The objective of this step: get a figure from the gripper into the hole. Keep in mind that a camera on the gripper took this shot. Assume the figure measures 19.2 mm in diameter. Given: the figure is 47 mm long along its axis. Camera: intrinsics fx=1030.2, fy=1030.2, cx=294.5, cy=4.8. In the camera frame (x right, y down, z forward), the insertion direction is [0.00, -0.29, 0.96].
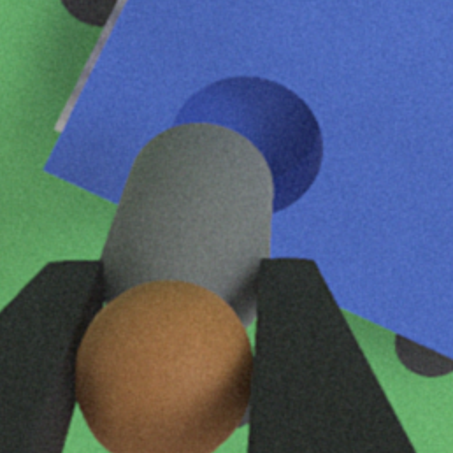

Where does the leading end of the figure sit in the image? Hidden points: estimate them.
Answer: [200, 188]
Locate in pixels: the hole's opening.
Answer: [246, 148]
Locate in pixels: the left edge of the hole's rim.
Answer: [169, 137]
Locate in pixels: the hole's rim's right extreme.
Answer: [322, 159]
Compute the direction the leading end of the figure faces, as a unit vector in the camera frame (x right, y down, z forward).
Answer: [0.00, -0.29, 0.96]
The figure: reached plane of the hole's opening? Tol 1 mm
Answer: no
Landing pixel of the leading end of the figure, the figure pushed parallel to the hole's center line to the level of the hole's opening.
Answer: [211, 130]
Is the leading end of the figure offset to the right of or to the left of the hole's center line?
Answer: left
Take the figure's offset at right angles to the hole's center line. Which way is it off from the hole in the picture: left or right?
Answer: Left
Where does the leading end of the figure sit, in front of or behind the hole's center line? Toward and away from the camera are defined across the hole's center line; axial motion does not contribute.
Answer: in front
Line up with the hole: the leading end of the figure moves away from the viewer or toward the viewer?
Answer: away
